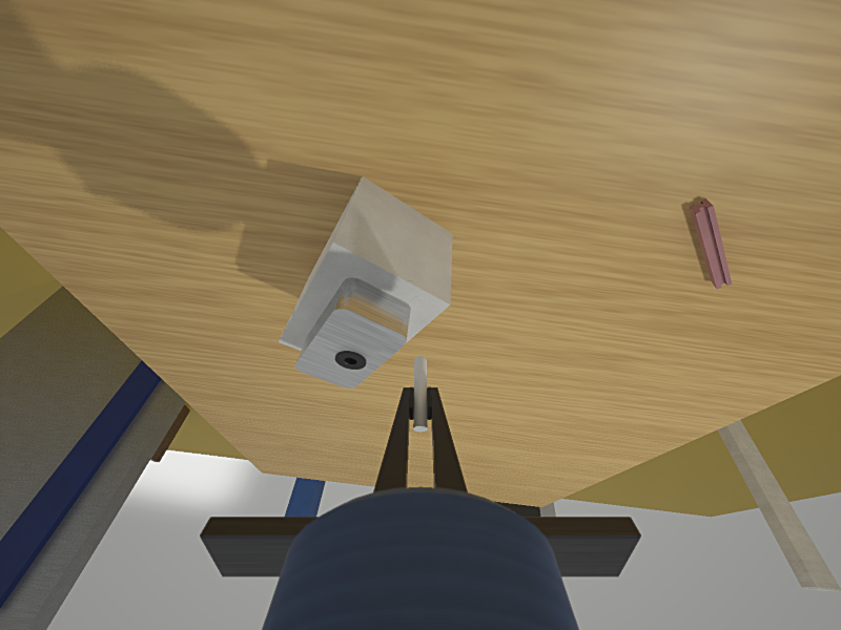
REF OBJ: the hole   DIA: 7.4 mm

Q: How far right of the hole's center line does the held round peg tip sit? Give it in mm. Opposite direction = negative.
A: +38

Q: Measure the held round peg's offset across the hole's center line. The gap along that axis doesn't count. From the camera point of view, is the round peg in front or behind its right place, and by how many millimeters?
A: In front, 20 mm

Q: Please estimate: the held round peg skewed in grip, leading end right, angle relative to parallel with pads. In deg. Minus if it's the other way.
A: 0.0

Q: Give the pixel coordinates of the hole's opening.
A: (350, 361)

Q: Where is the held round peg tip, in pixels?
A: (420, 356)

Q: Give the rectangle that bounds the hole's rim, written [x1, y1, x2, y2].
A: [344, 358, 356, 364]

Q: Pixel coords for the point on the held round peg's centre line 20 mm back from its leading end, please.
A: (420, 389)

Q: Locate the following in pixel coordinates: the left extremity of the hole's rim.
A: (344, 360)

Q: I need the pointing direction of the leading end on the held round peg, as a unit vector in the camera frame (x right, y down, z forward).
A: [0.00, -0.74, 0.68]

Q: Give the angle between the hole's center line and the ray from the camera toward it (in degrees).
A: 59.9

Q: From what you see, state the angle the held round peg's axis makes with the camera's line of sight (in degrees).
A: 55.1

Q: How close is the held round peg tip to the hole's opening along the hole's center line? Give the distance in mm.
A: 2 mm

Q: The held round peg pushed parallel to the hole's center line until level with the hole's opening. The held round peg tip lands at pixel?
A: (420, 354)

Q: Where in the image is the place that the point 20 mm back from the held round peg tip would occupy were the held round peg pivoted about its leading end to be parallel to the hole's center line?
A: (417, 390)
